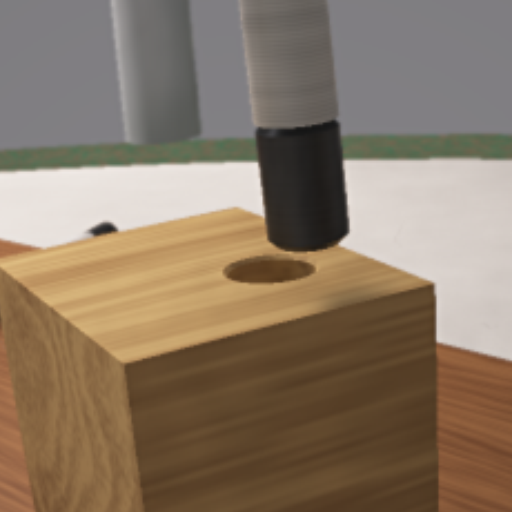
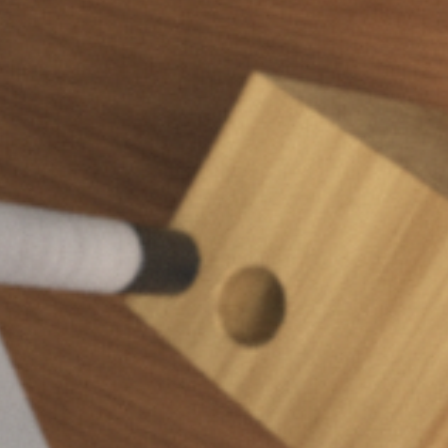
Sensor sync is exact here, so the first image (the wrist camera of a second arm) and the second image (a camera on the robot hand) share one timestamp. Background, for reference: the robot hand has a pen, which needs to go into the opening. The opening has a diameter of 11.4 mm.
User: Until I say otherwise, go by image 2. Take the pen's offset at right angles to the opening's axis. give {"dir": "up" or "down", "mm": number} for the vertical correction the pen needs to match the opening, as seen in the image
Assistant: {"dir": "down", "mm": 6}
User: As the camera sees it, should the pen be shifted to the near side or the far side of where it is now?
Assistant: the near side
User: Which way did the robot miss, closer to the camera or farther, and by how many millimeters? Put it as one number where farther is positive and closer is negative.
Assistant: +9 mm
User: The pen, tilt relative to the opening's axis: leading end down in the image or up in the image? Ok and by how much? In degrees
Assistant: Down, 2°
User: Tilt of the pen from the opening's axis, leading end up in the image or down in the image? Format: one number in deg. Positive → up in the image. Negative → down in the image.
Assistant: -2
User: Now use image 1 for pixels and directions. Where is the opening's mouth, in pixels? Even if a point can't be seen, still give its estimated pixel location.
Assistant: (271, 268)
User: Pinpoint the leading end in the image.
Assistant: (309, 241)
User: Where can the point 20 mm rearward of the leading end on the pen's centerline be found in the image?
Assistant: (291, 73)
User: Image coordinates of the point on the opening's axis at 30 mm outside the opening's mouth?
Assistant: (253, 31)
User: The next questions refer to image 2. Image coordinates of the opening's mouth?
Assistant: (248, 305)
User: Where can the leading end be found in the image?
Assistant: (175, 263)
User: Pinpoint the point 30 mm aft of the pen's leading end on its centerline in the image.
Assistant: (33, 247)
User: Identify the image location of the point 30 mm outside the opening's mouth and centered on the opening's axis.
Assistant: (109, 307)
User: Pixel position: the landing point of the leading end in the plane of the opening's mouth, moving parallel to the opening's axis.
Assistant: (200, 264)
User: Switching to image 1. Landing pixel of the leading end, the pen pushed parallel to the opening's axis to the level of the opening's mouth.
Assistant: (312, 288)
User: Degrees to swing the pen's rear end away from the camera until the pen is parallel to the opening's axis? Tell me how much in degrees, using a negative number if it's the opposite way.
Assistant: 1
